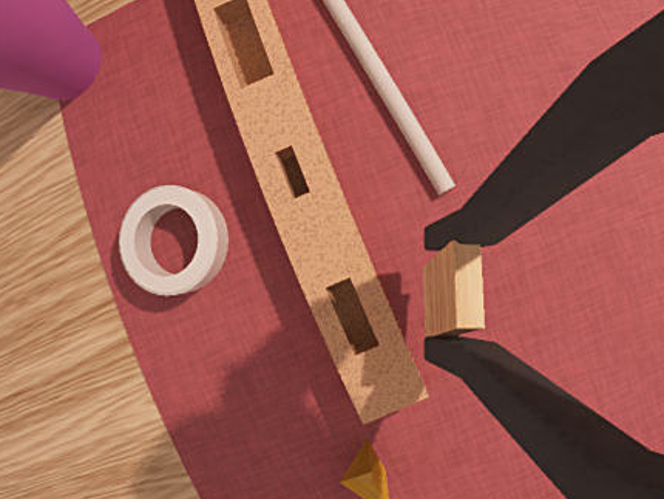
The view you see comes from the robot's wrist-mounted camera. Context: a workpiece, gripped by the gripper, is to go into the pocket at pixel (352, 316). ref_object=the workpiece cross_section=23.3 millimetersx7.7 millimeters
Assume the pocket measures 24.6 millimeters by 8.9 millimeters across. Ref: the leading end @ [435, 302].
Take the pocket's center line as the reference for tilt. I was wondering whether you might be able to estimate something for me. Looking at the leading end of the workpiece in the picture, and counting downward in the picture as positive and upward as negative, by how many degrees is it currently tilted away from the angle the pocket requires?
+12°
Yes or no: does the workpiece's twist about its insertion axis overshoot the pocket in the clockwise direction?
Yes
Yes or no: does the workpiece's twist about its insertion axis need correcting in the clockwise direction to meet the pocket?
No
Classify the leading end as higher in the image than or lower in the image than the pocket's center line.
higher
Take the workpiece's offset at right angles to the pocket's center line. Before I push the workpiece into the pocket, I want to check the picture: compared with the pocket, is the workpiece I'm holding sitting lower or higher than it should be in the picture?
higher
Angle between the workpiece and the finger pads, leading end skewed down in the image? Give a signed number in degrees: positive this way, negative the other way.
8
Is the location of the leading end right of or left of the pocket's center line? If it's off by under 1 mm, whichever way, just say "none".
right
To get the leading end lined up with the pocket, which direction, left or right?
left
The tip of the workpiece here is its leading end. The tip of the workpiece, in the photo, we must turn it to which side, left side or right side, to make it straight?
right
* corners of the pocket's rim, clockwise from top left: [325, 287], [350, 277], [379, 345], [354, 356]
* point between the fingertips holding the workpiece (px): [442, 293]
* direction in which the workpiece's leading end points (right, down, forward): [-0.26, 0.15, 0.96]
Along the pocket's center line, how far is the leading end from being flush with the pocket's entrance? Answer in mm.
Can't tell exactly from nearly end-on: probably 0 to 16 mm. A look from the side would settle it.
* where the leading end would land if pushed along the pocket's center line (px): [434, 301]
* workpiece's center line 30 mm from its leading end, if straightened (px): [446, 311]
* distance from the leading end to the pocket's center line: 27.6 mm
